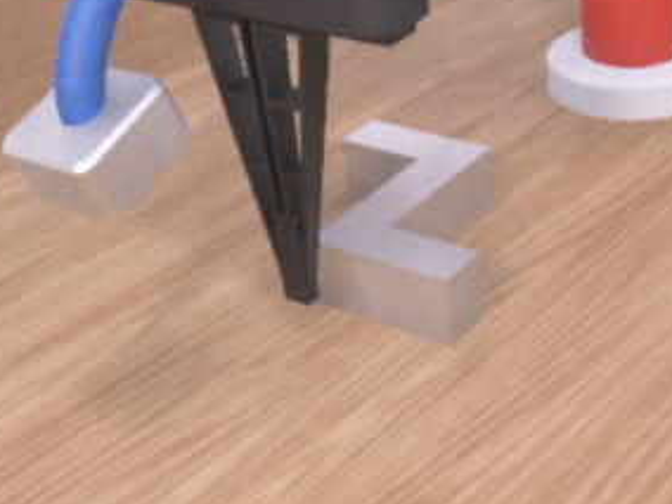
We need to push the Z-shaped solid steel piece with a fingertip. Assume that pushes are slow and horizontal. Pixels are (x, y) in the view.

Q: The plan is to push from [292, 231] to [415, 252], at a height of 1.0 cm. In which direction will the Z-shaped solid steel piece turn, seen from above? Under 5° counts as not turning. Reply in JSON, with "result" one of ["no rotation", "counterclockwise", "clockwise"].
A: {"result": "counterclockwise"}
